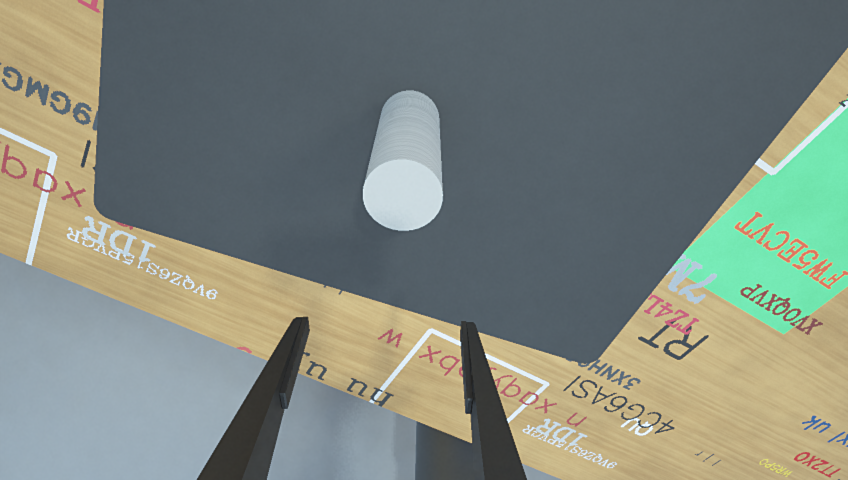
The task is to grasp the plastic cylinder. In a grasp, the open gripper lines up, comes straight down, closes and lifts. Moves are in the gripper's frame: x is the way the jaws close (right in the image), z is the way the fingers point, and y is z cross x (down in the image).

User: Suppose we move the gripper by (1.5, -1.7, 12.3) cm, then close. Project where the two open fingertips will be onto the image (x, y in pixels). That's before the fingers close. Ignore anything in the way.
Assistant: (384, 129) and (479, 132)

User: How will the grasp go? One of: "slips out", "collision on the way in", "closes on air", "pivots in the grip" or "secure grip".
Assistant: collision on the way in

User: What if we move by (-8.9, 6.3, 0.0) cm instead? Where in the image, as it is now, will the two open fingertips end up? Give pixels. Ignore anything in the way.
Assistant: (86, 442) and (211, 445)

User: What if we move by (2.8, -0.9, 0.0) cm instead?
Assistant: (398, 303) and (553, 307)

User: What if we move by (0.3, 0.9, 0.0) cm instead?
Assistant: (322, 345) and (468, 349)

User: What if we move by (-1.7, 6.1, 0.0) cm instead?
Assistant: (277, 444) and (402, 447)

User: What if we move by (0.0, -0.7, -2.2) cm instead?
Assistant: (291, 358) and (465, 363)

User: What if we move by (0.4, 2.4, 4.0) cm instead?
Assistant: (343, 301) and (460, 305)

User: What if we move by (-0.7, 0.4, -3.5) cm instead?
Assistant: (257, 426) and (439, 431)

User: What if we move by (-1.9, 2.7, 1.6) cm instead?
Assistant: (272, 347) and (400, 351)
